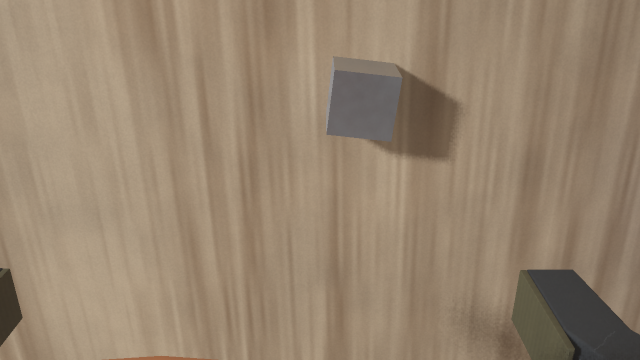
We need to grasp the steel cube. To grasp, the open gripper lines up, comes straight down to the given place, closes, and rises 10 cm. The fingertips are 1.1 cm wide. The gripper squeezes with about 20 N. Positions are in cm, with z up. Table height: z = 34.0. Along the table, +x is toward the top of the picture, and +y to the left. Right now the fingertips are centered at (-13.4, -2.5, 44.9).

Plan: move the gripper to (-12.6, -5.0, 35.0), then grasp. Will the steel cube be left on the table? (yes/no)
no

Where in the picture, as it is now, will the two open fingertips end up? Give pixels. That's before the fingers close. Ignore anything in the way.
(225, 105) and (497, 106)

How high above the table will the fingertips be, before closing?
1.0 cm

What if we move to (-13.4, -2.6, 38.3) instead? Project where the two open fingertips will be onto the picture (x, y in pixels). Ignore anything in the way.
(129, 163) and (446, 164)

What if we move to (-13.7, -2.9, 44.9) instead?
(40, 304) and (534, 306)
